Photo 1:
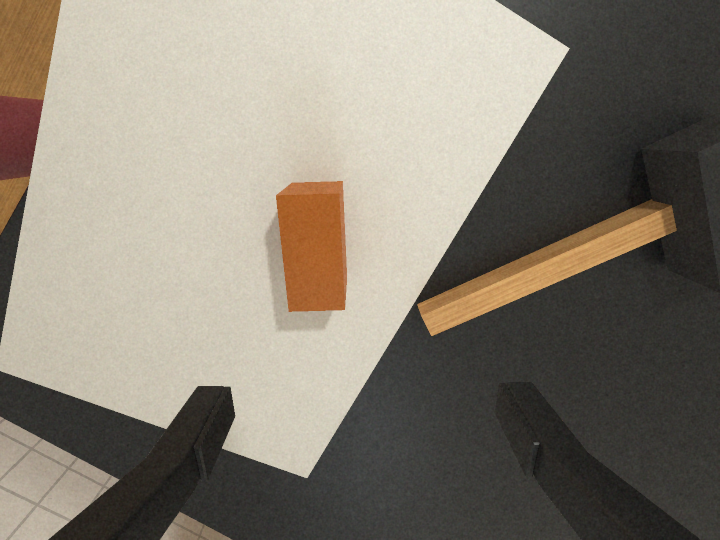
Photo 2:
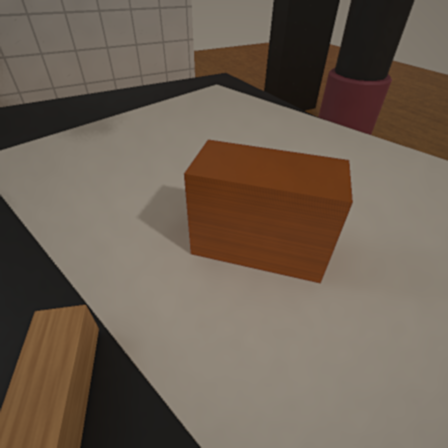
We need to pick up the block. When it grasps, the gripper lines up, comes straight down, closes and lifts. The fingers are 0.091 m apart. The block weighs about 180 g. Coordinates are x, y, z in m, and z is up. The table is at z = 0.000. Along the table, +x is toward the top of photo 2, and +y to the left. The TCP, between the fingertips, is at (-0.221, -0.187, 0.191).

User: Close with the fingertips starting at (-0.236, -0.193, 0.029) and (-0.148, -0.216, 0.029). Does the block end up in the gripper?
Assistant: Yes
